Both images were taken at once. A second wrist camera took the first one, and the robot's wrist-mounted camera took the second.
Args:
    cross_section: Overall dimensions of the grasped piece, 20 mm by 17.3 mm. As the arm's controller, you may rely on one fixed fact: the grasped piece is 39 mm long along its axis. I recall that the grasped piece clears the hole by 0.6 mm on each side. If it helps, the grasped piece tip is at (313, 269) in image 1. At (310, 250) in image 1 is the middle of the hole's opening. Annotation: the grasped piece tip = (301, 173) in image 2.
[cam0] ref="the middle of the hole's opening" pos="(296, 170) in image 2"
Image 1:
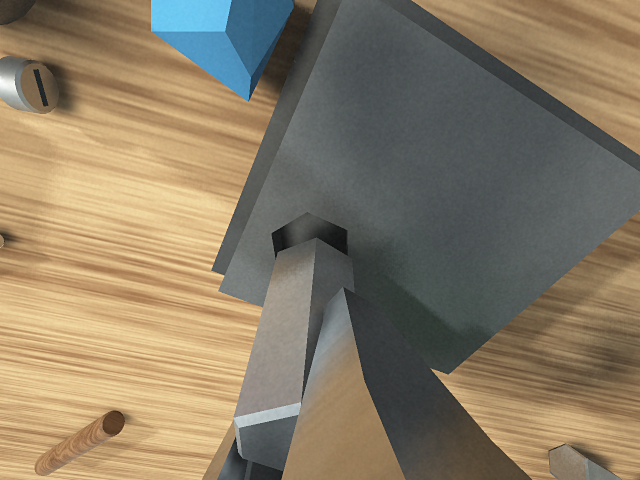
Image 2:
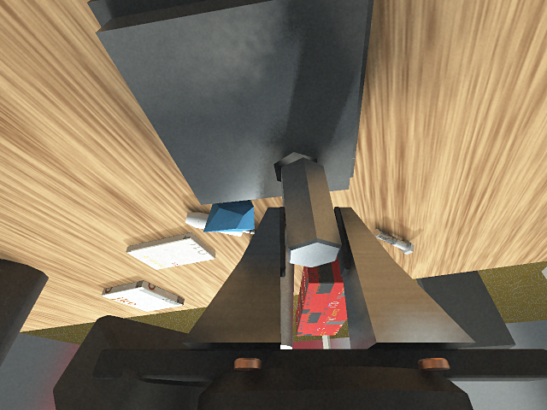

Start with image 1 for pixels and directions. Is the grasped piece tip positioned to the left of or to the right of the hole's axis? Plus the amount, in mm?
1.1 mm right
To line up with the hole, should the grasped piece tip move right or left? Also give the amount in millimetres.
1.1 mm left
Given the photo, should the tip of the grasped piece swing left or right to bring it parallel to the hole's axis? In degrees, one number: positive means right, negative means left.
-1
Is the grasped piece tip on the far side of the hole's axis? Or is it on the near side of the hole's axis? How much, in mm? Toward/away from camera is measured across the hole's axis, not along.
2.7 mm to the far side
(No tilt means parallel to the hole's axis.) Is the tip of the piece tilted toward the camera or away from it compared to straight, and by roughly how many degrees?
Toward the camera, 2°
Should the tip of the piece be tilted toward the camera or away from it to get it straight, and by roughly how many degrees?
Away from the camera, 2°
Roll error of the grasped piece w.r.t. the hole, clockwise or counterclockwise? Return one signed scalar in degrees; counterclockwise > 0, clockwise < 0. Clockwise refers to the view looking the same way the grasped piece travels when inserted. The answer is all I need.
-8
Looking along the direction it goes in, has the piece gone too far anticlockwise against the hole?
No
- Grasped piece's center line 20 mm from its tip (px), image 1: (307, 337)
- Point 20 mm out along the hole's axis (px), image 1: (305, 307)
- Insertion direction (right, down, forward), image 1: [0.01, -0.51, 0.86]
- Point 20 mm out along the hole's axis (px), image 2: (299, 206)
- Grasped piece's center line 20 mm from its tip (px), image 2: (307, 211)
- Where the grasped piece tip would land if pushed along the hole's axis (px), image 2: (300, 166)
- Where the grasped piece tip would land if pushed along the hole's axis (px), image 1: (314, 259)
